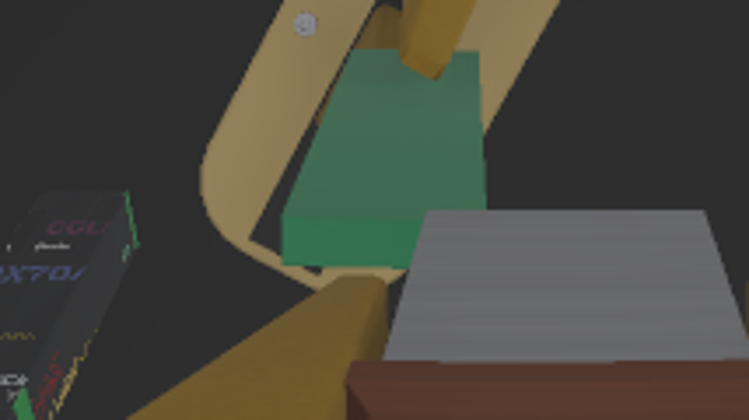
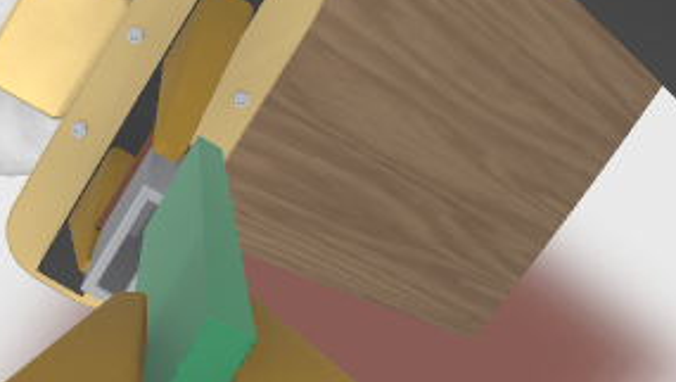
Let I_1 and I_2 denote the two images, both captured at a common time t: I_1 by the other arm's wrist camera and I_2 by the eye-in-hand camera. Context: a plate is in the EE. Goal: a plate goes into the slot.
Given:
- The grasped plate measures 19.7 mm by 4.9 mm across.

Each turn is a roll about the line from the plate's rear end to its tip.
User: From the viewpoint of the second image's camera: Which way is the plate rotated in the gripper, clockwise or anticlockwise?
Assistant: Clockwise
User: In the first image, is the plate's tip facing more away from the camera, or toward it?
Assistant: Toward
